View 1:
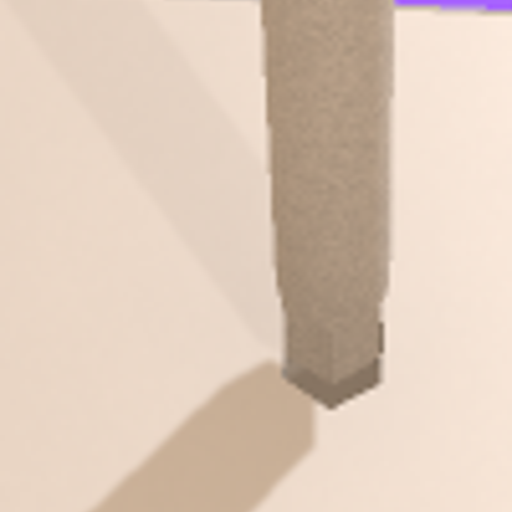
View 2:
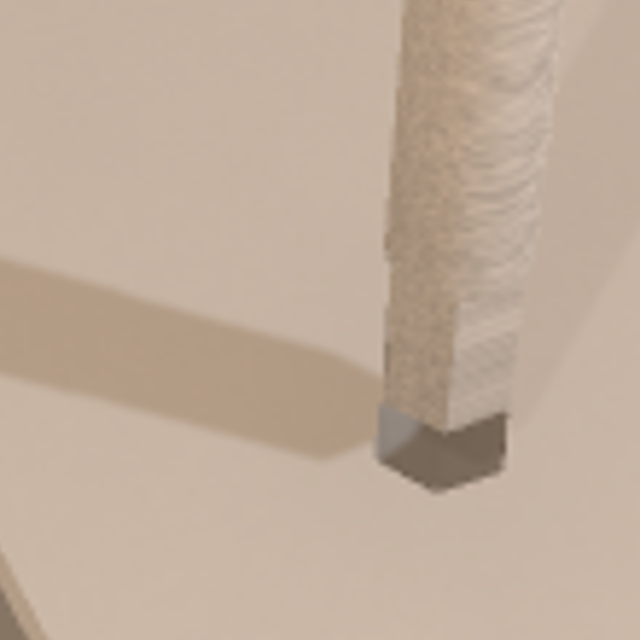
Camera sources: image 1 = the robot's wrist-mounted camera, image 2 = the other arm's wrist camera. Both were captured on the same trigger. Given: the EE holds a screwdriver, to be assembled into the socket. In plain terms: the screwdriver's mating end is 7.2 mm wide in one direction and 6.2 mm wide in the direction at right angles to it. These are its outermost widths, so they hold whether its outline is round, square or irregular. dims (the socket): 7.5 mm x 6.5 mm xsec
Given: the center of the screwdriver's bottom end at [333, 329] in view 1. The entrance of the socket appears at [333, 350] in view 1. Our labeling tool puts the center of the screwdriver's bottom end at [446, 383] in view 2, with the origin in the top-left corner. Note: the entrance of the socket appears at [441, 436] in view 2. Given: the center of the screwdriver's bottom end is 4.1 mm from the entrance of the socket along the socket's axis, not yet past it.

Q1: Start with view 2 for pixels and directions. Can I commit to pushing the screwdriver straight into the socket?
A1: No. Turn the screwdriver 2.8° clockwise, as seen from its upper end. Then push it straight in.
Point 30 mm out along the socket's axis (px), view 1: [338, 180]
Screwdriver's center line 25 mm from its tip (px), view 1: [331, 180]
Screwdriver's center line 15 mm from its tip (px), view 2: [467, 172]
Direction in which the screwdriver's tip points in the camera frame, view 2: [-0.02, 0.59, 0.81]
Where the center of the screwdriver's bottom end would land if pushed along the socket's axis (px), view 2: [441, 436]
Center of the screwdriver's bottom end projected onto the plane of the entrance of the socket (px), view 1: [333, 350]

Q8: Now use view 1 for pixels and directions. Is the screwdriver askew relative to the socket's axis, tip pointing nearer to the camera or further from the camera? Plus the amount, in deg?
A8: 0.7° nearer

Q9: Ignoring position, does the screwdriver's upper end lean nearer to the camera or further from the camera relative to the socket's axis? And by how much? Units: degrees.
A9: 0.7° further
